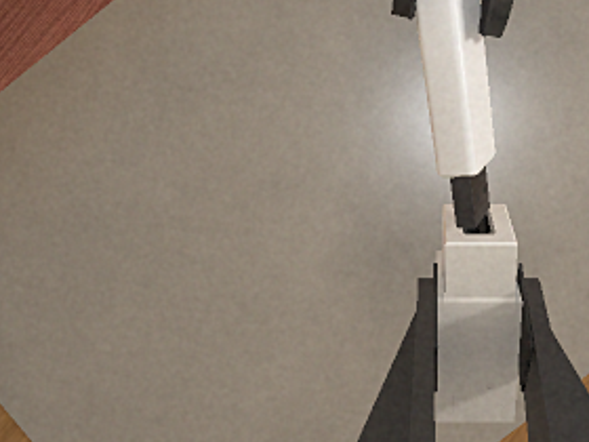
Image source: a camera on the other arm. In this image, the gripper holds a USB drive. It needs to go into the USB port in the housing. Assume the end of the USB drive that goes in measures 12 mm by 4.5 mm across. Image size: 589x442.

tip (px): [473, 218]
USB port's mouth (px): [477, 221]
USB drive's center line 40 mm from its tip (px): [451, 29]
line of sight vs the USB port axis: 67 degrees
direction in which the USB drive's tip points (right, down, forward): [0.14, 0.93, 0.34]
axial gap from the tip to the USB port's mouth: 0.002 m
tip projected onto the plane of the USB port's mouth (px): [473, 224]
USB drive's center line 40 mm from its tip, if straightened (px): [479, 28]
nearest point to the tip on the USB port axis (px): [477, 215]

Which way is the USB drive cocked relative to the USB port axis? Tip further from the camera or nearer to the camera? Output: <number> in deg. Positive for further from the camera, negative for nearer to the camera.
-2

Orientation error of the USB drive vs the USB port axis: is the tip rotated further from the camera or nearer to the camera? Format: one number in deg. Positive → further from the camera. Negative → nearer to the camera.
-2

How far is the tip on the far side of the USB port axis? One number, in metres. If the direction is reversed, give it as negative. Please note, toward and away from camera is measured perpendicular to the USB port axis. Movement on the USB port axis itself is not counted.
-0.002

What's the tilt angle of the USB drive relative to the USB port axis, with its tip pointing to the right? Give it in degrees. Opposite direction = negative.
8

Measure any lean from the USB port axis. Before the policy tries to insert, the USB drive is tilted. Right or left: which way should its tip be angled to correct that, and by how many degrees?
Left, 8 degrees

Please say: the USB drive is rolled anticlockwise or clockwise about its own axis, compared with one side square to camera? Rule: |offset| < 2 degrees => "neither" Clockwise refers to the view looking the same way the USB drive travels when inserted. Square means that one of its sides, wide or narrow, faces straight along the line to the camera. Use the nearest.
clockwise

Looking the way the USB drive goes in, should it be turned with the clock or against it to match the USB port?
Against it
